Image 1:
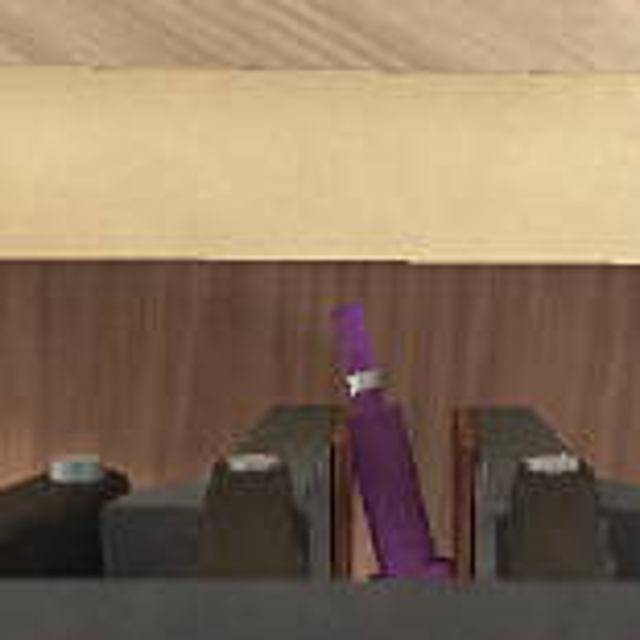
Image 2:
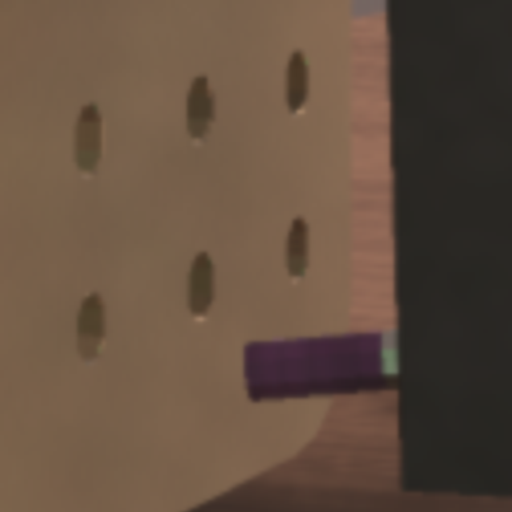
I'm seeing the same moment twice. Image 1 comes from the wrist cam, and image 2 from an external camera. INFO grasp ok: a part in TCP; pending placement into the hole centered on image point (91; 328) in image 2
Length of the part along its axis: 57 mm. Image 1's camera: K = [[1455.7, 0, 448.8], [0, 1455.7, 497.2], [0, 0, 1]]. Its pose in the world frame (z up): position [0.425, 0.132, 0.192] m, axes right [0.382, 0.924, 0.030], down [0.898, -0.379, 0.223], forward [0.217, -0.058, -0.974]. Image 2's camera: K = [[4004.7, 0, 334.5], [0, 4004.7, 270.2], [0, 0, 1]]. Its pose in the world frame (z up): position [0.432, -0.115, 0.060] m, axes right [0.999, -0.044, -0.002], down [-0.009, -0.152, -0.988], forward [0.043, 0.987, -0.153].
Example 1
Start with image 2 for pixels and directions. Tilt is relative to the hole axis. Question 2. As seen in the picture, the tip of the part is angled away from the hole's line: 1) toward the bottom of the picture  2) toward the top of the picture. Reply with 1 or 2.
1
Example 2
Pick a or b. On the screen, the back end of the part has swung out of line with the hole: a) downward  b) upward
b
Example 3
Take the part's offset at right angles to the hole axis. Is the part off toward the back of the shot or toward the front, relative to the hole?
Toward the back
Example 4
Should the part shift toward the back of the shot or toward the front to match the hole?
Toward the front
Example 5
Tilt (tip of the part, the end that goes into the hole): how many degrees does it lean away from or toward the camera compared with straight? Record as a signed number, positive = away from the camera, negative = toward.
-12°
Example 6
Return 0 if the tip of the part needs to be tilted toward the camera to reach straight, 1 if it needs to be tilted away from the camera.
1
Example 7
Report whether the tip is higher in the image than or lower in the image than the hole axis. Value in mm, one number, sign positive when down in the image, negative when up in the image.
2.0
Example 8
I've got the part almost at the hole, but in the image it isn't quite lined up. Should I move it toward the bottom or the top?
top
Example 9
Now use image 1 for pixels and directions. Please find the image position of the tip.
x=345, y=305
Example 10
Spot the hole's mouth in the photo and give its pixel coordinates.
x=308, y=235
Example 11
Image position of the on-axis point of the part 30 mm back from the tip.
x=403, y=547
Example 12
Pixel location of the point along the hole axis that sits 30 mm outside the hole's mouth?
x=311, y=487
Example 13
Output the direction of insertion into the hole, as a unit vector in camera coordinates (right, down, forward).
[0.01, -0.97, -0.22]
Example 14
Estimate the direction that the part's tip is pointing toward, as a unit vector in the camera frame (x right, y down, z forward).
[-0.23, -0.97, -0.12]
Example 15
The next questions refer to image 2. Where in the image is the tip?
x=248, y=372
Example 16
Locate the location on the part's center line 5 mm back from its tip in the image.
x=332, y=365
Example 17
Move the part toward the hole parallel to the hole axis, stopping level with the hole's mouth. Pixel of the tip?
x=120, y=363
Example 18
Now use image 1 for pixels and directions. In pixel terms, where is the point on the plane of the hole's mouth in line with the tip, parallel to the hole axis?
x=345, y=234
